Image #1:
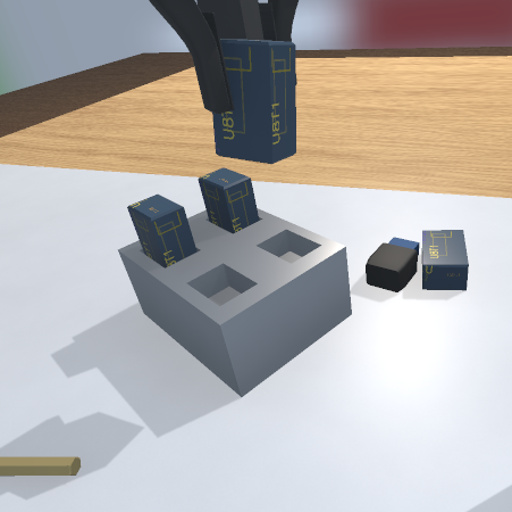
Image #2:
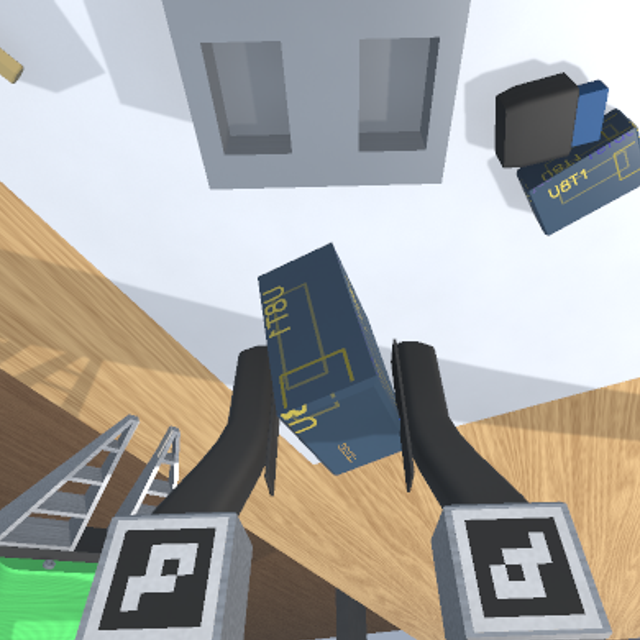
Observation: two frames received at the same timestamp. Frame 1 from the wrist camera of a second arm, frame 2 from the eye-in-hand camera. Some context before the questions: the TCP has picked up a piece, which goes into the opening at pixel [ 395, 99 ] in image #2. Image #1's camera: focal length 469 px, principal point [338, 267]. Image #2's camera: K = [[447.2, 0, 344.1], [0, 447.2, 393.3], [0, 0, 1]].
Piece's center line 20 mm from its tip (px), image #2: [333, 360]

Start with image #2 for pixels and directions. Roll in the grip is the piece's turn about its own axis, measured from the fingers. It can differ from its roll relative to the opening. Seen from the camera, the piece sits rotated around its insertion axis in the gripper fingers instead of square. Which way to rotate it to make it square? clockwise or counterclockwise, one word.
clockwise
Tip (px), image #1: [256, 155]
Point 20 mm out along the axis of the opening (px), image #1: [282, 208]
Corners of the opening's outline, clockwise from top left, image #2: [359, 39], [440, 37], [426, 150], [358, 152]

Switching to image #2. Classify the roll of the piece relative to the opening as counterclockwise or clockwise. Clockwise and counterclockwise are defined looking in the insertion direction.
Counterclockwise

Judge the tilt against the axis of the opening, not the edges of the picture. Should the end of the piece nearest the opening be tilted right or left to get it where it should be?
right

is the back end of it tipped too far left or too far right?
right
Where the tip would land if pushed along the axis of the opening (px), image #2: [318, 175]
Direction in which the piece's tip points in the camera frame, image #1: [-0.03, 0.89, 0.45]

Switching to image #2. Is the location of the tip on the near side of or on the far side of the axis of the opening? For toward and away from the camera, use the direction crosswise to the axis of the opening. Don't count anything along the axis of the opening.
Far side
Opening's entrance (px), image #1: [288, 245]
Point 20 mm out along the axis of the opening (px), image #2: [403, 130]
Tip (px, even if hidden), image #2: [316, 297]
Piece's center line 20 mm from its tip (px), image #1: [254, 98]
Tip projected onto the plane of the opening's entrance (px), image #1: [280, 281]
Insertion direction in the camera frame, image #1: [0.09, 0.83, 0.56]

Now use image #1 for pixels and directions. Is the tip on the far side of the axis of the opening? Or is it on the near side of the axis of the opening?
Near side

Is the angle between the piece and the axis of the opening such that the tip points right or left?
Left
